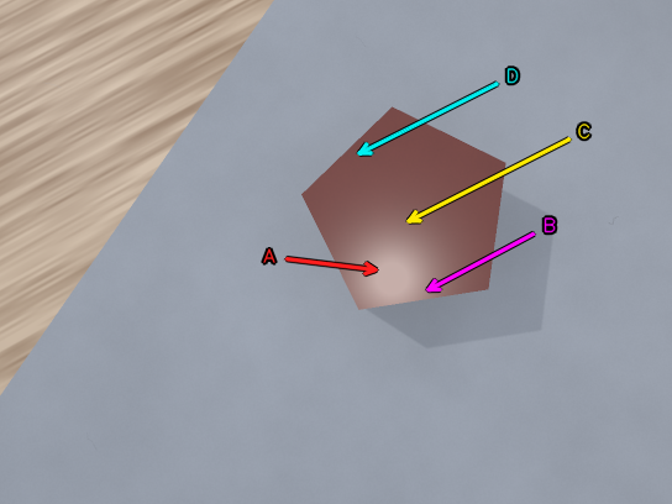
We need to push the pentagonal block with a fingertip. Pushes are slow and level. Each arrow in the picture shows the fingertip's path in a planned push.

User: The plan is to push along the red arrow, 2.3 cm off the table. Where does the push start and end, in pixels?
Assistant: From (287, 259) to (375, 269)

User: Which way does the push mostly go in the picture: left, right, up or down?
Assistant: right

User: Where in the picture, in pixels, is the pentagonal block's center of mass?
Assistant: (407, 218)

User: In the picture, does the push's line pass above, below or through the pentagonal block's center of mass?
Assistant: Below it

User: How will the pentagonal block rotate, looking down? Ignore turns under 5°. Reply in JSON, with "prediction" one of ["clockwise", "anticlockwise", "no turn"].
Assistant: {"prediction": "anticlockwise"}
